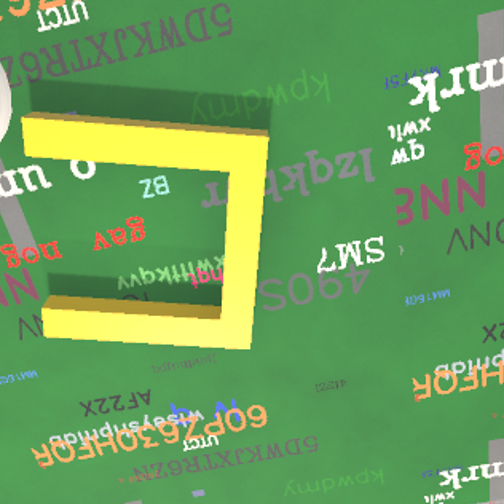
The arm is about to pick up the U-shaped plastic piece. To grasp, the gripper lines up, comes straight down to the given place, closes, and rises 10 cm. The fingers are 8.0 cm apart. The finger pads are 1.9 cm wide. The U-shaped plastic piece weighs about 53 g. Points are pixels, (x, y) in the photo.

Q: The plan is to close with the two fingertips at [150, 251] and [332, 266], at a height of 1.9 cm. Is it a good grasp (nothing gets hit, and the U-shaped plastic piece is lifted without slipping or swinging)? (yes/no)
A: no
